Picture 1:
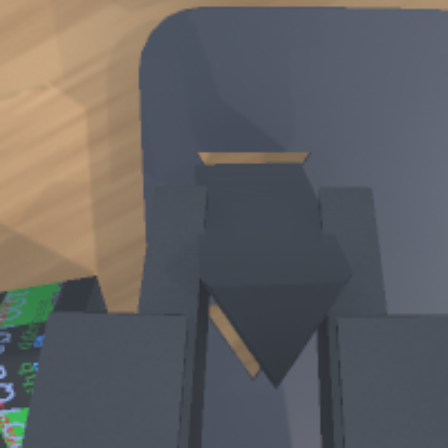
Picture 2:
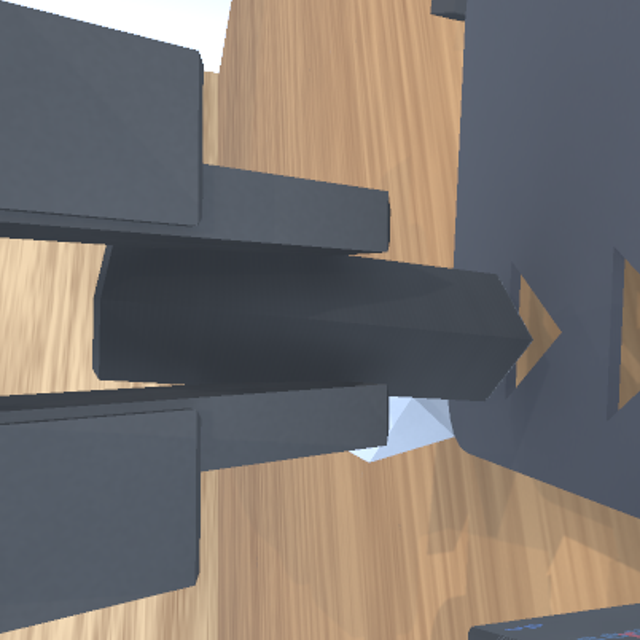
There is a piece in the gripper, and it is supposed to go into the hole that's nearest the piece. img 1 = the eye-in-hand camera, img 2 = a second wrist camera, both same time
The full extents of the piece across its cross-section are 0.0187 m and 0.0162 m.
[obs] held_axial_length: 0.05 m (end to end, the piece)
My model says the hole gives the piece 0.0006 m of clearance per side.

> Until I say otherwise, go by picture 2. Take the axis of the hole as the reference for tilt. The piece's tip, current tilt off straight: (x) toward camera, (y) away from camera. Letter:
x
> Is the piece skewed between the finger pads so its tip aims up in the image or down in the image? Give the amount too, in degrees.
Down, 5 degrees
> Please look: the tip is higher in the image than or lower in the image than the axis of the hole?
Lower
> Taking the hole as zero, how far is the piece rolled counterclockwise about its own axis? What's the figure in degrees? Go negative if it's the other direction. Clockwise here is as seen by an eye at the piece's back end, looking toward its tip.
0
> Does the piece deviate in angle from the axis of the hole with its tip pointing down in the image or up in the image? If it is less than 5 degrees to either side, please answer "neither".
neither
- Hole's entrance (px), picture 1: (253, 183)
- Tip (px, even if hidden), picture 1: (247, 191)
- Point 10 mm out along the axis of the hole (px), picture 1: (255, 204)
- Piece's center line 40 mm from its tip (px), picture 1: (269, 285)
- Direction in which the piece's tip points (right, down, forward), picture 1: [-0.09, -0.30, 0.95]
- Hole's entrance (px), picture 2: (524, 331)
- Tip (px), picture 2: (508, 338)
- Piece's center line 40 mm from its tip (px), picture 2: (193, 309)
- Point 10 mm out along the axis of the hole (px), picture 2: (457, 328)
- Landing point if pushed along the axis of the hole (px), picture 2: (525, 339)
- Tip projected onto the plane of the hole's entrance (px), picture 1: (247, 186)
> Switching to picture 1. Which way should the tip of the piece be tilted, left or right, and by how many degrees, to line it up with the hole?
Right, 3 degrees
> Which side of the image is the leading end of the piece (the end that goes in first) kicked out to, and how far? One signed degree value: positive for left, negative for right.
3°
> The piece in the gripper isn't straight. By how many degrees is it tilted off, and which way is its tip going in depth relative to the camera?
2°, tip away from the camera
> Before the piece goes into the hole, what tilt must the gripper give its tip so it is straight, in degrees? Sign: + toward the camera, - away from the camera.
+2°
